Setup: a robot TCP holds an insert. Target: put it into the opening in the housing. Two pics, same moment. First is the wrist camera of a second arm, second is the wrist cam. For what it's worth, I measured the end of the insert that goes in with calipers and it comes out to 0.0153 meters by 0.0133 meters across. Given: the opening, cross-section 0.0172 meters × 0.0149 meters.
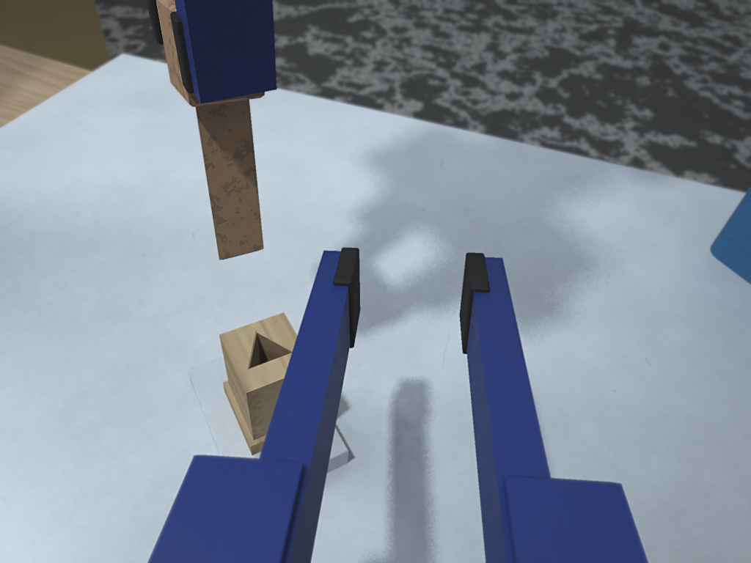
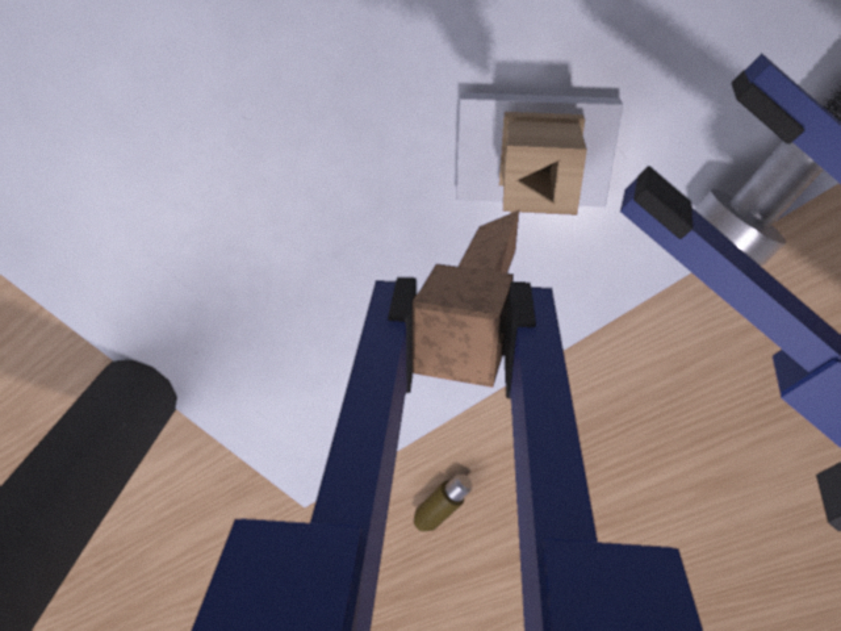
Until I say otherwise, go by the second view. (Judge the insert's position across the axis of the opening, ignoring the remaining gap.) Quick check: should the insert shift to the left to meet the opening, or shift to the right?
It should shift to the right.
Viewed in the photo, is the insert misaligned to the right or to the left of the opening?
Left
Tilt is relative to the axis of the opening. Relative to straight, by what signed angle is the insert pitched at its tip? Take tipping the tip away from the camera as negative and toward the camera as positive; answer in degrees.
-3°
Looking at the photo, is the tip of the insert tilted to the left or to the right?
To the right.
